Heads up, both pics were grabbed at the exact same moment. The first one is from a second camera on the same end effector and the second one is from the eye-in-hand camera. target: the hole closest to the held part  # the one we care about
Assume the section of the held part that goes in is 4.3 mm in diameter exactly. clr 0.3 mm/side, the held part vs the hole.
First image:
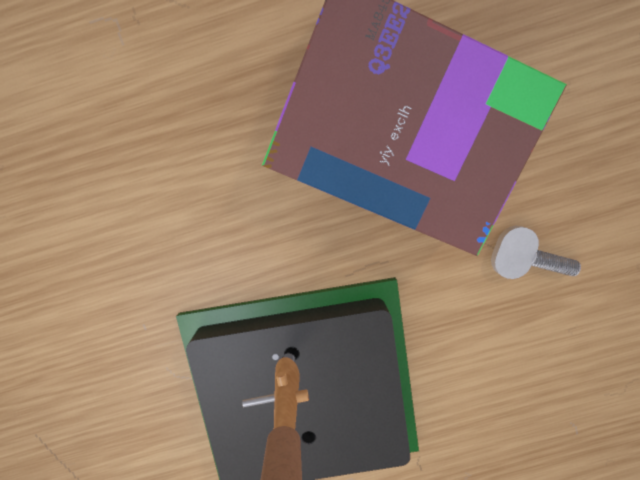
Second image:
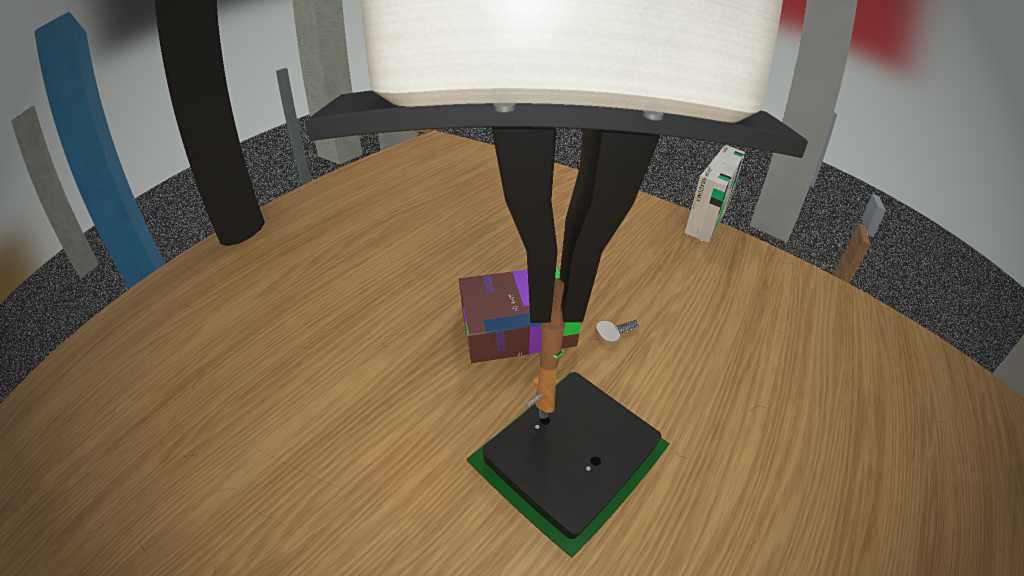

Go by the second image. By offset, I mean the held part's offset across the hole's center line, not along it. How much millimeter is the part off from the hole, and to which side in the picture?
1.1 mm to the left
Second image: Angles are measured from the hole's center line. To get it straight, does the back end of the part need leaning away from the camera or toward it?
Toward the camera
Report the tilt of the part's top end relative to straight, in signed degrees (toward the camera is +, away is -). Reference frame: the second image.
-3°
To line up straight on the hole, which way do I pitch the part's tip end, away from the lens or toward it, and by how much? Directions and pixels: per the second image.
Away from the lens, 3°
